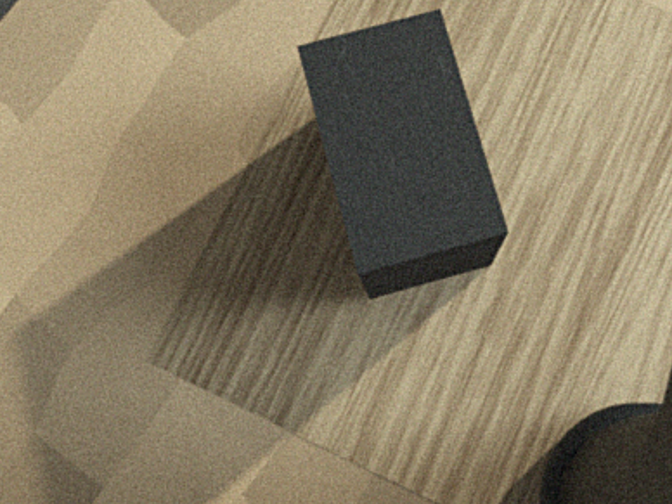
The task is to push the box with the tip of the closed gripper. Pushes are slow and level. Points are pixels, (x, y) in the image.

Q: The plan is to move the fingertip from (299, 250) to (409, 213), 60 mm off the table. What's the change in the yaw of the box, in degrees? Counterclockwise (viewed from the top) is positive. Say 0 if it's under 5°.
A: 31
